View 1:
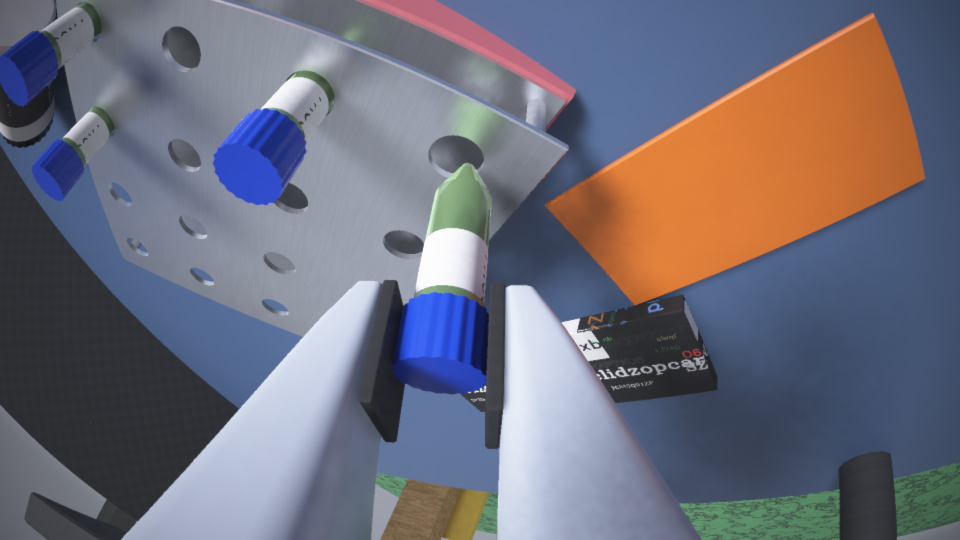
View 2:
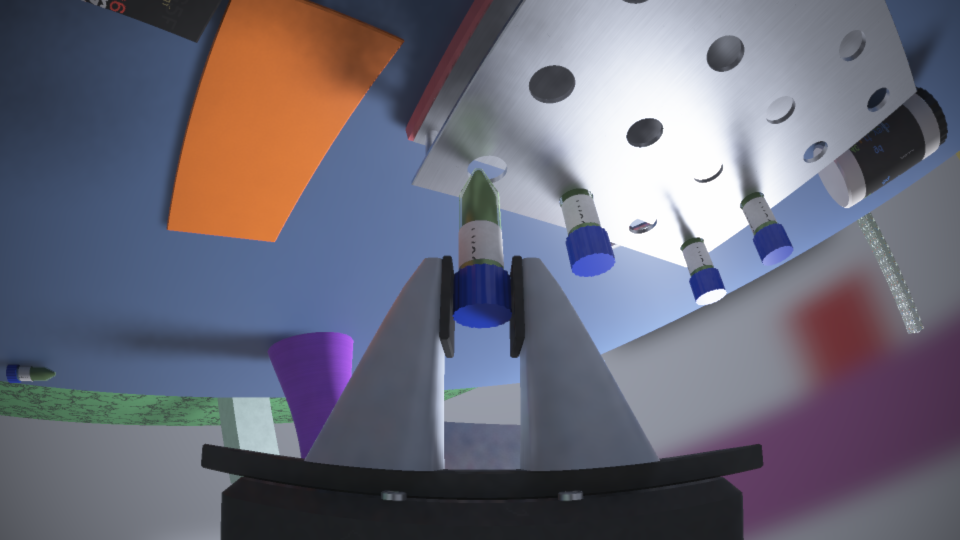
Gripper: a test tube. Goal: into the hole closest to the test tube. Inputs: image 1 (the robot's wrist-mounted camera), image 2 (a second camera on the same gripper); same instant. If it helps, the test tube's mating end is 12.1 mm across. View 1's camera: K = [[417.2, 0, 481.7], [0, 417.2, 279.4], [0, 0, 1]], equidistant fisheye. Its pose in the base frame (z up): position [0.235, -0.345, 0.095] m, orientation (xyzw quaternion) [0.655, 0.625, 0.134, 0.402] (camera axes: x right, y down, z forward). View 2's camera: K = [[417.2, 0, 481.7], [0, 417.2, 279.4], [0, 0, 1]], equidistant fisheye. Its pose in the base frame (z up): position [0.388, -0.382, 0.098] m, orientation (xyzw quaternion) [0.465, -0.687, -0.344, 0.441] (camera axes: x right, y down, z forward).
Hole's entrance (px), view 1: (455, 158)
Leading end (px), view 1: (468, 168)
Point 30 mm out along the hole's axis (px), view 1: (428, 258)
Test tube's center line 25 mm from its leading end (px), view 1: (455, 251)
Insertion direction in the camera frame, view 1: [0.12, -0.80, 0.58]
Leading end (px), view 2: (478, 171)
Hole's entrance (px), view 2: (487, 170)
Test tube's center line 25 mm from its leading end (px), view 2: (480, 234)
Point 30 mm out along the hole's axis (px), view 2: (496, 246)
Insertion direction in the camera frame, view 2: [-0.08, -0.87, 0.49]
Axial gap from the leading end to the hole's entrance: 1.6 mm
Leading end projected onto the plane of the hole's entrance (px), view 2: (477, 167)
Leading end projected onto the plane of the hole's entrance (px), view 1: (469, 164)

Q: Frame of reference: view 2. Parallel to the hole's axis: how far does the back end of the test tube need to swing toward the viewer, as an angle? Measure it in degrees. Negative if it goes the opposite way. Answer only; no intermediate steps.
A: 0

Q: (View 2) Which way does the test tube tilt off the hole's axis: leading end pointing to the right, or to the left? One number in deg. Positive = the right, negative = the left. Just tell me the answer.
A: 3

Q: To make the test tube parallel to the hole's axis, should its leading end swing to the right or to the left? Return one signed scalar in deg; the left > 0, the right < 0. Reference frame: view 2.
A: 3

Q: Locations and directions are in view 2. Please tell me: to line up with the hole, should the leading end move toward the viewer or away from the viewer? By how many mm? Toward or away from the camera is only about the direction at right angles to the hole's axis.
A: Away, 1.7 mm

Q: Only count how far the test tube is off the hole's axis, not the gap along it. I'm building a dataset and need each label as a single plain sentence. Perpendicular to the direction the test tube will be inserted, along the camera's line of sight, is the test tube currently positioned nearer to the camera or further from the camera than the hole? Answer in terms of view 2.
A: It is positioned nearer to the camera.

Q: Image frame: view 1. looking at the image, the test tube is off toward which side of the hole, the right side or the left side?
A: the right side

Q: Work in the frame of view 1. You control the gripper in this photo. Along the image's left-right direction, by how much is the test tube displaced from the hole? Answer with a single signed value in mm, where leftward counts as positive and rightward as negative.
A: -3.3 mm
